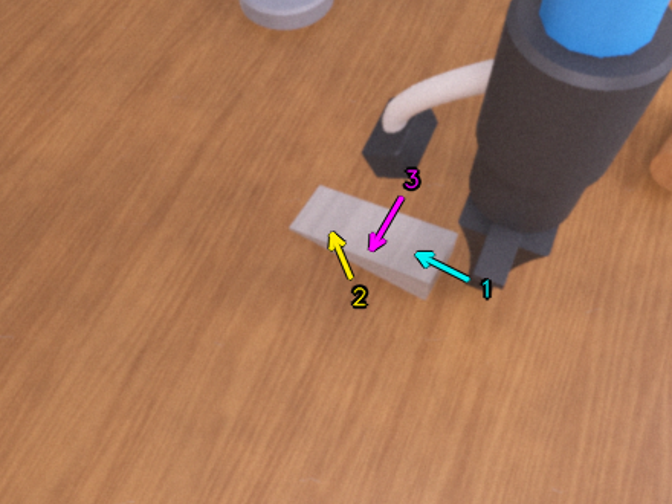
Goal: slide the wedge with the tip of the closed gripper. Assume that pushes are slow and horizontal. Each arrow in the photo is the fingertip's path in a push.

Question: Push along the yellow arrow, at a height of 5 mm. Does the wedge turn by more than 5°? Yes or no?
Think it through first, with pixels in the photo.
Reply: The push goes from (350, 277) to (332, 234).
In the photo, it goes mostly up.
The center of mass is at (388, 244).
The push's line passes left of the center of mass.
Pushing up, left of the center of mass, turns it clockwise.
Answer: Yes
